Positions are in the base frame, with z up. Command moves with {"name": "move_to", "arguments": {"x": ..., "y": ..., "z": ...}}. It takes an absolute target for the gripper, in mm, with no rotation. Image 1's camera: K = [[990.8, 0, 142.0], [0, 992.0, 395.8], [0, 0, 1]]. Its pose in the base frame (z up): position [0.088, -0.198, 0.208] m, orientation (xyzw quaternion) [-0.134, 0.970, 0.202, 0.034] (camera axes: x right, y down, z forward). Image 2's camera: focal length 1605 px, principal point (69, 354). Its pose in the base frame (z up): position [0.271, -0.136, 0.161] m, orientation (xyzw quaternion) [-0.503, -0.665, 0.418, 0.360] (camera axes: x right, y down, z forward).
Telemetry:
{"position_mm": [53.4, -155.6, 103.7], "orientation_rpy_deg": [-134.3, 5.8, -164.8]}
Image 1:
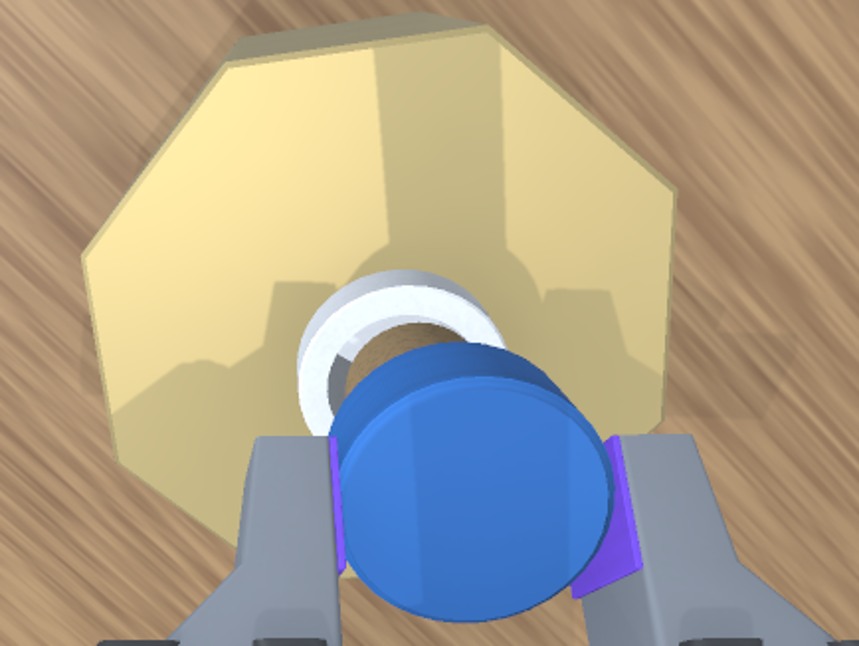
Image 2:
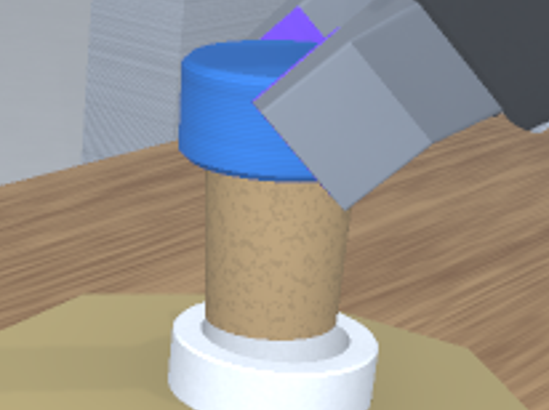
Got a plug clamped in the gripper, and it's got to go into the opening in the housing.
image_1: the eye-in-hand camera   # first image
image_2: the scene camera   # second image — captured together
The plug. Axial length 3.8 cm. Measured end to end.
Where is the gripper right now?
[53.4, -155.6, 103.7]

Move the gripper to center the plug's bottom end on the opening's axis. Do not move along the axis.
{"name": "move_to", "arguments": {"x": 54.3, "y": -154.6, "z": 103.7}}
